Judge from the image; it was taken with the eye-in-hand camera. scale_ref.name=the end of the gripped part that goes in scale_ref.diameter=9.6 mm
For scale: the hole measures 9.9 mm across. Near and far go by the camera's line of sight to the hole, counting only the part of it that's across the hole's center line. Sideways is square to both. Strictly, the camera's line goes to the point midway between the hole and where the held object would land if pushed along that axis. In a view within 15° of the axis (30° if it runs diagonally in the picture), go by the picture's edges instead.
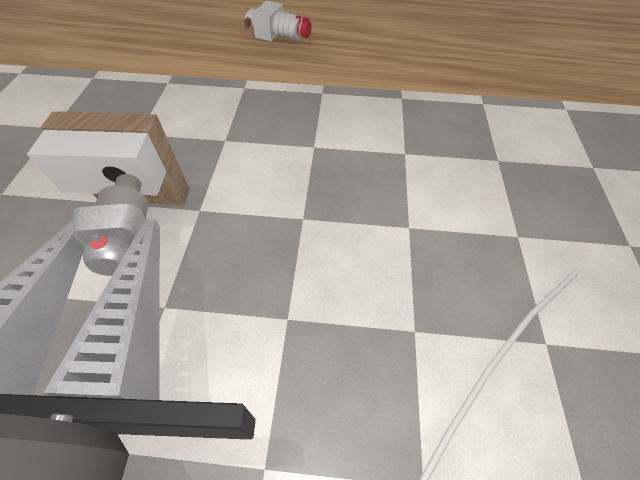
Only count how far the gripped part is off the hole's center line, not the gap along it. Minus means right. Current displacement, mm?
-5 mm
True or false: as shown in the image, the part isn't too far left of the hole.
True
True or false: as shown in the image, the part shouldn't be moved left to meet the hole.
False
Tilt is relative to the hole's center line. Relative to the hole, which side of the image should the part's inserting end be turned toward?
Right
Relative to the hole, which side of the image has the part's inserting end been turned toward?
Left
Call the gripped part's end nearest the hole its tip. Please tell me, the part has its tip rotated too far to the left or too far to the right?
Too far to the left.
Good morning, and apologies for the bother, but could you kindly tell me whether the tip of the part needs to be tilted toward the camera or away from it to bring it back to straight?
Toward
